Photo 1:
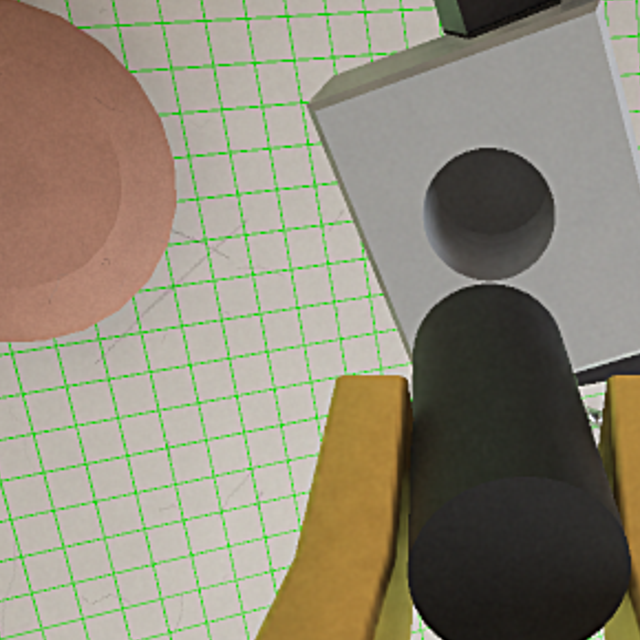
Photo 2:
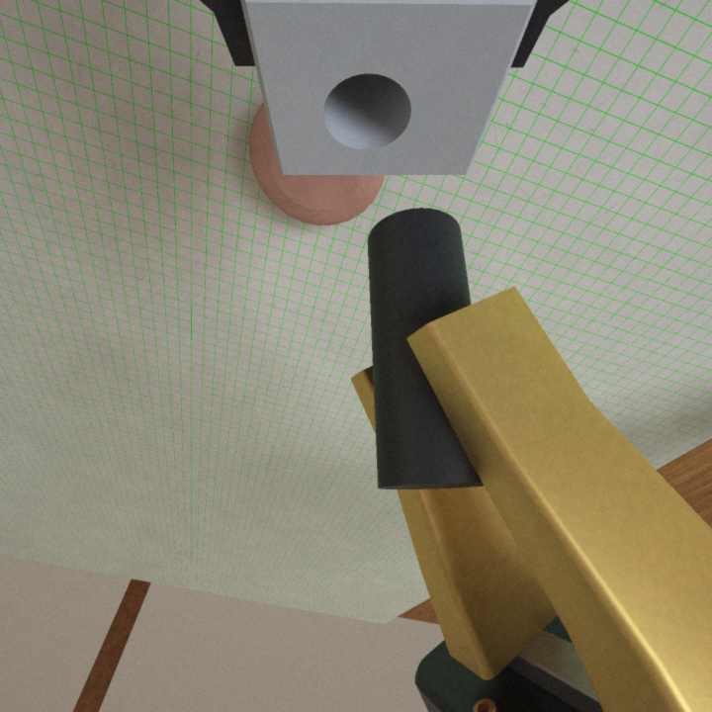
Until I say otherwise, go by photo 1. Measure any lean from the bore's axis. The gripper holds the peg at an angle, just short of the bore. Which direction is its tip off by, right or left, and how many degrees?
Left, 4.0 degrees
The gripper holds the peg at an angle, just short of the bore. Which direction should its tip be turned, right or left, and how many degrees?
Right, 4.0 degrees
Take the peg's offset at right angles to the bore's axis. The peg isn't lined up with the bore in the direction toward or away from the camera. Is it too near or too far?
Too far
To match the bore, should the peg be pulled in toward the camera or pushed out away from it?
Pulled in
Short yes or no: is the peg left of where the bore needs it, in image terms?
No
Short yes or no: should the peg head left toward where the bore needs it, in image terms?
Yes
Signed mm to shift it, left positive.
0.9 mm
